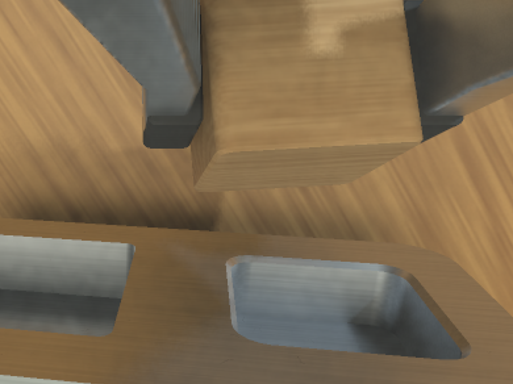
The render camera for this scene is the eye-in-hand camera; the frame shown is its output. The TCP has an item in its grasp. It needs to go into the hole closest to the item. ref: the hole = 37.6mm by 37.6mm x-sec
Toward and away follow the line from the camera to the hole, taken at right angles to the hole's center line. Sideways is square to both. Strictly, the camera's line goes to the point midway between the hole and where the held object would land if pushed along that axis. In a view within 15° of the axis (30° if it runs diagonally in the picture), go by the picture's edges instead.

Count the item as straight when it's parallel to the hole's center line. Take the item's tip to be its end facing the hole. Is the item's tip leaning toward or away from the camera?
It's leaning toward the camera.

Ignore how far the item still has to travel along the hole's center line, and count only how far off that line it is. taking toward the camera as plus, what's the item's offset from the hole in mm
+3.7 mm

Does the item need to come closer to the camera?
No.

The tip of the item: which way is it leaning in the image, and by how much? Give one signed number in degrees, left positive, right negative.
-13.2°

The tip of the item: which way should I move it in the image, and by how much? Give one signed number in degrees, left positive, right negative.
13.2°

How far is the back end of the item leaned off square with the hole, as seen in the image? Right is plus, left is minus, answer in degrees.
-13.2°

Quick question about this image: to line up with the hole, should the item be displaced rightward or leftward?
It should be displaced rightward.

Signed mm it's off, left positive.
9.7 mm
